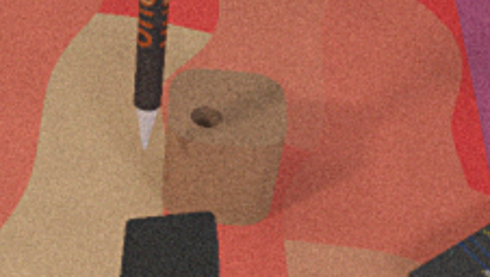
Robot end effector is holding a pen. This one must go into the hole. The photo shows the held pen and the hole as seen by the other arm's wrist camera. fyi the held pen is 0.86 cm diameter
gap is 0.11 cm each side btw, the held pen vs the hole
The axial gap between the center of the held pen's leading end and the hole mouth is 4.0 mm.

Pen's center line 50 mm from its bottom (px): x=153, y=13
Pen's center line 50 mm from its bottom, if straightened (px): x=151, y=22

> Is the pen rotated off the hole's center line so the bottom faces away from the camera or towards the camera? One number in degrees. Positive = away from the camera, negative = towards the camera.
-5

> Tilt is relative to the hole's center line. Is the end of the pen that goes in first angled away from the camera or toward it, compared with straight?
toward
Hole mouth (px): x=206, y=116
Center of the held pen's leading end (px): x=144, y=148
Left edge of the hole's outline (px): x=190, y=115
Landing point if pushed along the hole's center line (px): x=143, y=157
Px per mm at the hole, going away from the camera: 2.0

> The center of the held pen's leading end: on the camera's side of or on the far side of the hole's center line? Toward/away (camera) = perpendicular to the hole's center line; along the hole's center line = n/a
Camera's side

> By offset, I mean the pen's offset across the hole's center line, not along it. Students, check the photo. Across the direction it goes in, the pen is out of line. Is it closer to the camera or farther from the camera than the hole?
Closer
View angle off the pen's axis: 51°
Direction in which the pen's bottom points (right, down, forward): [-0.07, 0.68, 0.73]

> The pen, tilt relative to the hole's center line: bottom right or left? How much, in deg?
0°

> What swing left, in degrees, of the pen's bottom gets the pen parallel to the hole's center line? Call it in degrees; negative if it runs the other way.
0
